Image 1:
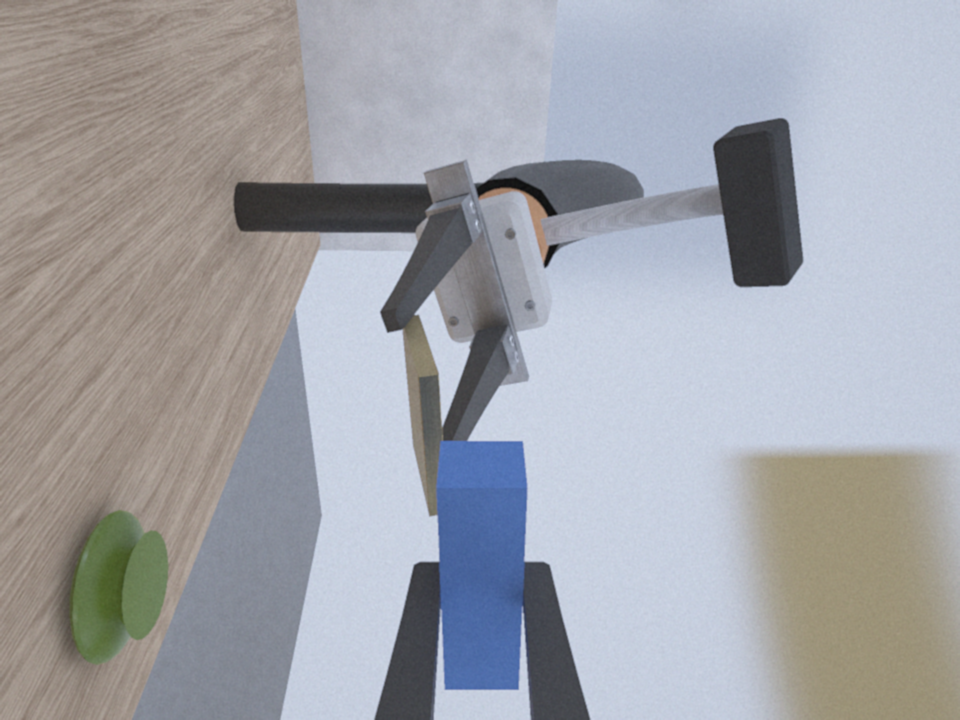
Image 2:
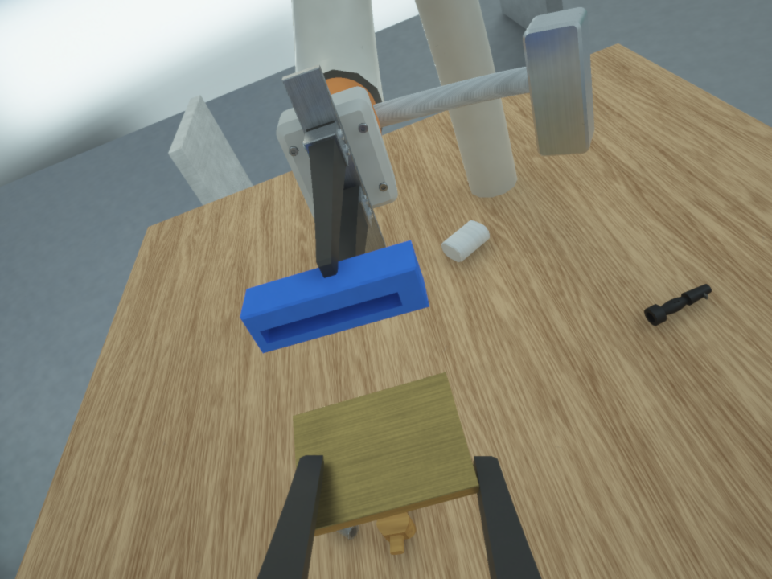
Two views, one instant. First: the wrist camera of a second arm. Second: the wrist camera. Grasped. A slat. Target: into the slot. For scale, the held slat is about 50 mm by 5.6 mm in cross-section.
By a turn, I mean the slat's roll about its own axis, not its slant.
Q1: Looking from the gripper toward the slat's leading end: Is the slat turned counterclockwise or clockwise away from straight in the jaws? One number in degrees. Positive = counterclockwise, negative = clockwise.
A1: 13

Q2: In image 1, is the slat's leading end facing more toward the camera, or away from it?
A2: Toward

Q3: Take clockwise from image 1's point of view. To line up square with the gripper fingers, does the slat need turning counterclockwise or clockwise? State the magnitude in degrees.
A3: Counterclockwise, 13°
